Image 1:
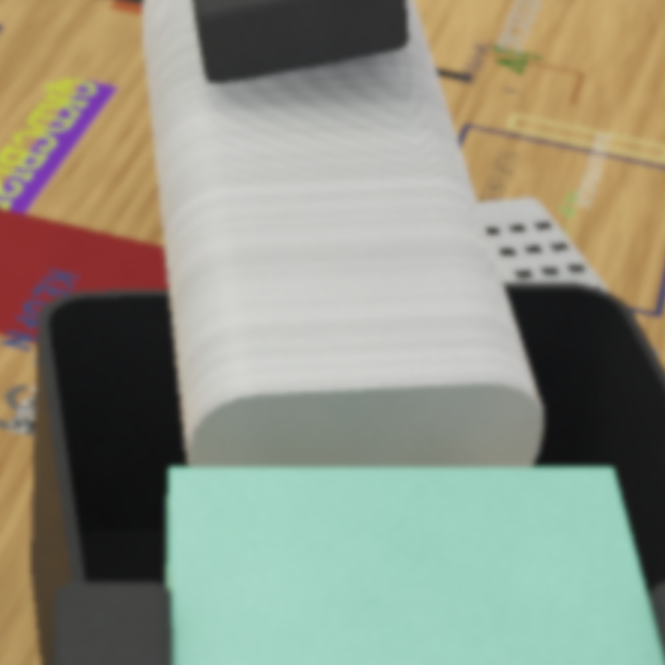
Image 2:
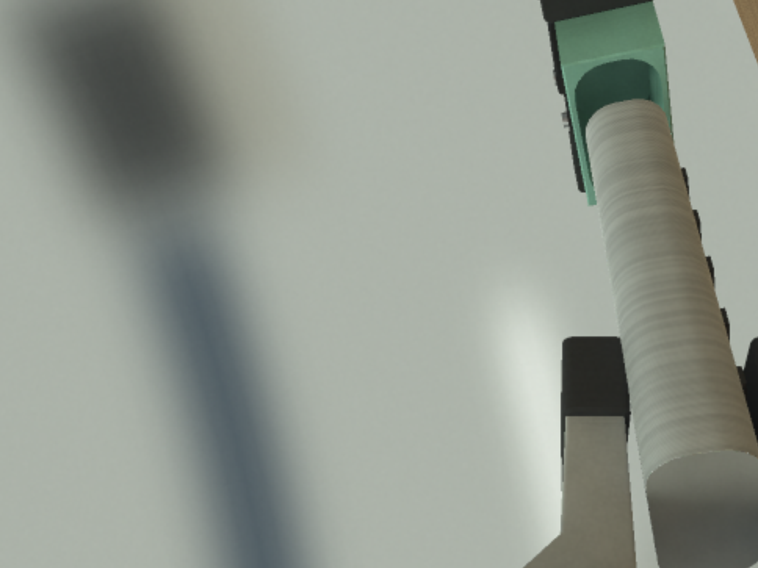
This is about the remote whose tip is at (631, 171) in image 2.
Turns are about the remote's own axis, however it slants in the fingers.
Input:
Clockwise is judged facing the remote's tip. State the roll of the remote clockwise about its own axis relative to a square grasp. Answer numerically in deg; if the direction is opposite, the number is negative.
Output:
10
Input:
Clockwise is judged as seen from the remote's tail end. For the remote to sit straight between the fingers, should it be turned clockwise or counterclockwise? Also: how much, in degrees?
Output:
10 deg clockwise
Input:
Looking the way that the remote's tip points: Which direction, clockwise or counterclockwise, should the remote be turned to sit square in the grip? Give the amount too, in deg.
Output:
10 deg clockwise
